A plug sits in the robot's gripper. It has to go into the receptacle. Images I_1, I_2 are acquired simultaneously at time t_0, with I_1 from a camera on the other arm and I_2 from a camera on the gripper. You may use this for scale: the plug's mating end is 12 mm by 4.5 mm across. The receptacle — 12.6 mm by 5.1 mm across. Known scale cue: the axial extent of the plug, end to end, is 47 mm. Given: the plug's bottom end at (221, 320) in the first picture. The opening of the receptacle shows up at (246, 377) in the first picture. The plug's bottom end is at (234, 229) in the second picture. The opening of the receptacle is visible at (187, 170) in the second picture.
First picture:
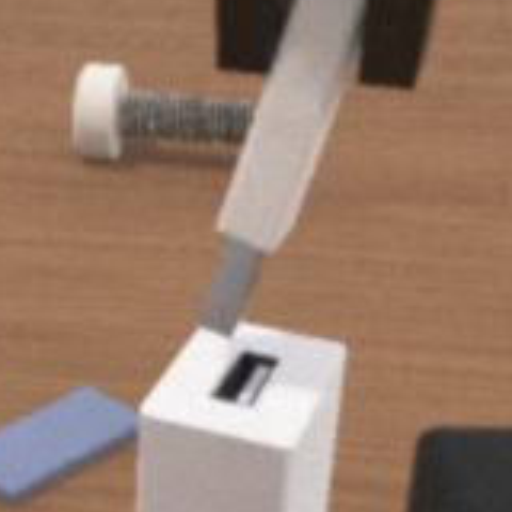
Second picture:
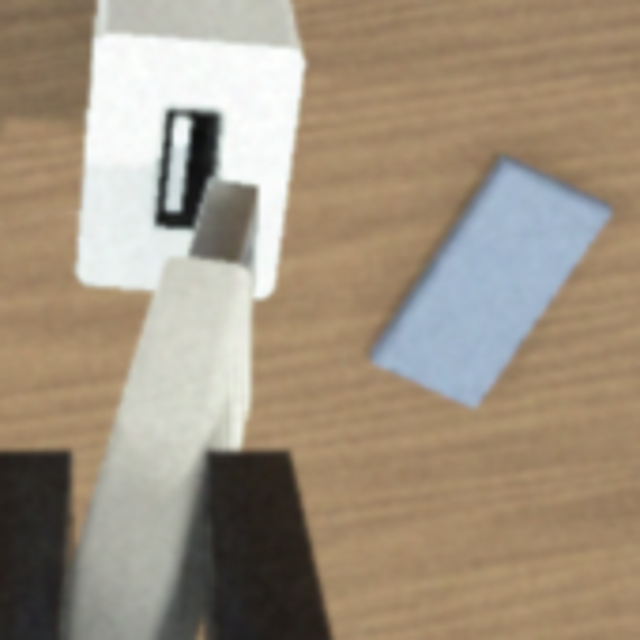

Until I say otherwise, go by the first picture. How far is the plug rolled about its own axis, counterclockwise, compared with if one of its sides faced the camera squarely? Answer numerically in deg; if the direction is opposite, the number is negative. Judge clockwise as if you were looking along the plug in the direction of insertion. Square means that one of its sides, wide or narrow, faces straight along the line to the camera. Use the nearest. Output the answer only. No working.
-5

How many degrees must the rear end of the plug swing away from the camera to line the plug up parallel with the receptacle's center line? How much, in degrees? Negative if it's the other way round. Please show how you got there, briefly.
If it were straight, the plug would be seen about 62° from end-on
It's seen about 72° from end-on
Its rear end leans 72 - 62 = 10° farther from the camera, so its leading end points closer to the camera
Answer: -10

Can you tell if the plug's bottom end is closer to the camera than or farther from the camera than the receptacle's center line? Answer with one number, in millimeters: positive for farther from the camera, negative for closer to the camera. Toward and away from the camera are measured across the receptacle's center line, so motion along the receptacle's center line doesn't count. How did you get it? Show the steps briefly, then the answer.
The first picture: leading end at (221, 320), receptacle at (246, 377)
The second picture: leading end at (234, 229), receptacle at (187, 170)
Let g be the gap along the axis, d the offset away from the first picture's camera, and s the offset to the right in the first picture
s ≈ -3.5 mm
In the first picture it looks 6.7 mm out along the axis: 0.86 g + 0.5 d + 0.01 s = 6.7
In the second picture it looks 5.4 mm out along the axis: 0.5 g + 0.86 d + 0.11 s = 5.4
Solving: g = 5.9 mm, d = 3.3 mm
Answer: 3.3

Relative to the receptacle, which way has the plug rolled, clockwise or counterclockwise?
Counterclockwise

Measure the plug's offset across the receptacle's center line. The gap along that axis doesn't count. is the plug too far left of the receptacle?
yes

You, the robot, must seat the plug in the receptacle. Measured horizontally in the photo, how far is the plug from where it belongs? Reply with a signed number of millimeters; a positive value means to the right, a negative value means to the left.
-3.5 mm

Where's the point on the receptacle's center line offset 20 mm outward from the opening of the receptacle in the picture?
(259, 226)

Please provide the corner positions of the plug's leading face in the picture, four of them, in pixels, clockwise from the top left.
(214, 301), (247, 314), (230, 340), (194, 327)

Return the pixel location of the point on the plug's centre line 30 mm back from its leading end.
(307, 83)

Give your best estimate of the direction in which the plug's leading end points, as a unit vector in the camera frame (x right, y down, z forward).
[-0.27, 0.89, 0.38]

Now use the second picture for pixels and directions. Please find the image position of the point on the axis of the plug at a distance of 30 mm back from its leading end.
(161, 511)

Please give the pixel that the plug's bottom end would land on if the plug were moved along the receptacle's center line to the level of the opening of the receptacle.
(231, 196)

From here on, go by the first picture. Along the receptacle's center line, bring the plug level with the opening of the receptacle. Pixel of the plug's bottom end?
(218, 361)

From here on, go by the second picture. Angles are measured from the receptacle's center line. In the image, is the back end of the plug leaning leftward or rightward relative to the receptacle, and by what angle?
Leftward, 14°

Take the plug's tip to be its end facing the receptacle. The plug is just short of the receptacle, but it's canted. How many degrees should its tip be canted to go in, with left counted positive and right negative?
+14°
